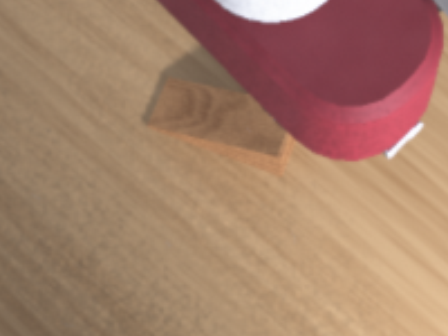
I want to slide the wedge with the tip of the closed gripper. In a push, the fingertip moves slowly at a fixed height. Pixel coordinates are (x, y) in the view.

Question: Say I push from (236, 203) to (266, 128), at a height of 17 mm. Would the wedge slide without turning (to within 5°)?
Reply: No.
